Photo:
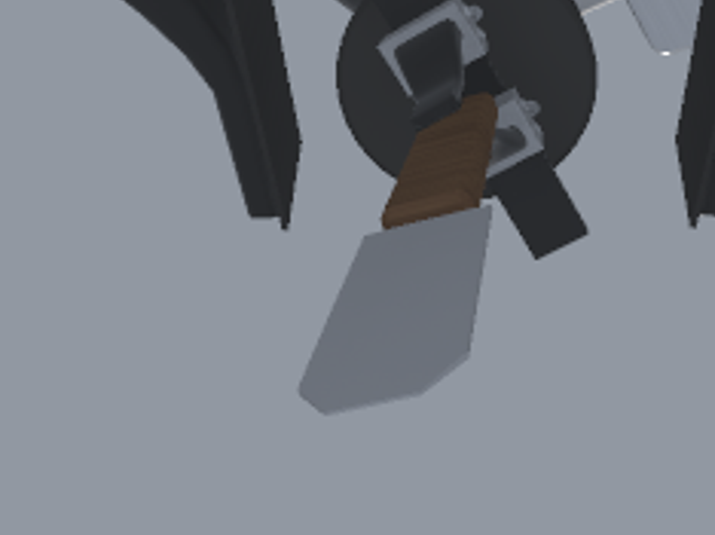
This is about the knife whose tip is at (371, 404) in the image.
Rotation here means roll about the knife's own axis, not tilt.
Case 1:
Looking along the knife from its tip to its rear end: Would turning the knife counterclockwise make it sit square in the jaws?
yes

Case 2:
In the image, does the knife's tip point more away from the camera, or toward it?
toward
